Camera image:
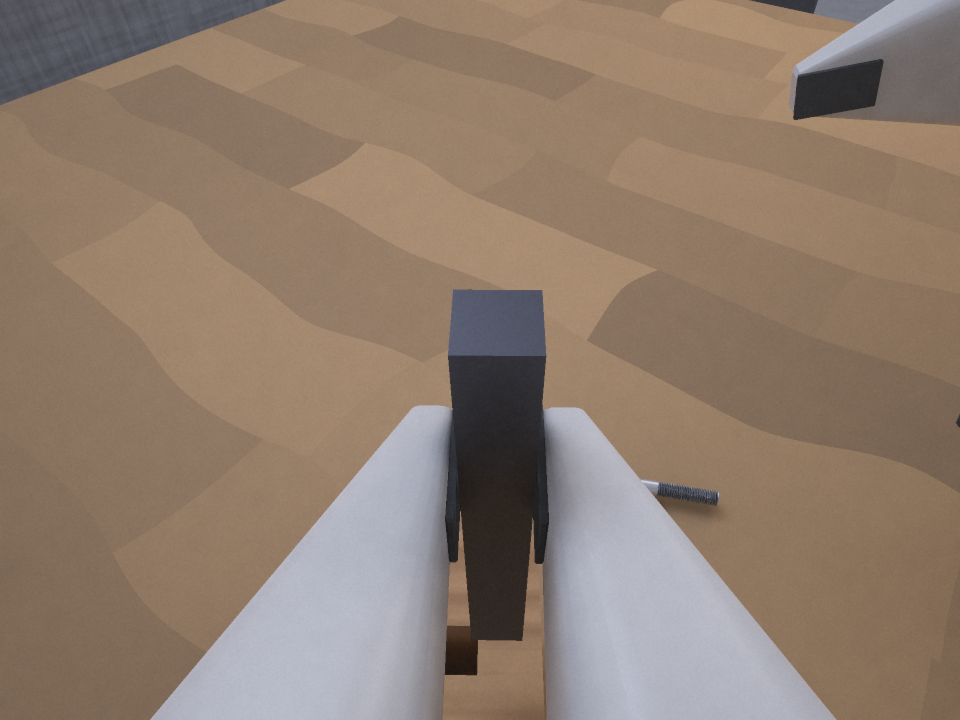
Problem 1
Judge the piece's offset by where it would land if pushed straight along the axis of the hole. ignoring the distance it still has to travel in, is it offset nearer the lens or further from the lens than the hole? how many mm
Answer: nearer the lens, 1.2 mm
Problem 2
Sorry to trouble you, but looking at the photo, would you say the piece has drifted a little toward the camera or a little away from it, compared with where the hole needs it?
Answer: toward
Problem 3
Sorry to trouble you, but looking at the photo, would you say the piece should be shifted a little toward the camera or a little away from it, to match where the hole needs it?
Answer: away
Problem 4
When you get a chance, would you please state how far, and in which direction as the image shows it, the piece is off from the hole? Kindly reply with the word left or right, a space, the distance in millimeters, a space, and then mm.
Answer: right 8.7 mm
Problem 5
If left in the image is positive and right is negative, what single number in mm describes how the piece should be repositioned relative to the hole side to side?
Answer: +8.7 mm
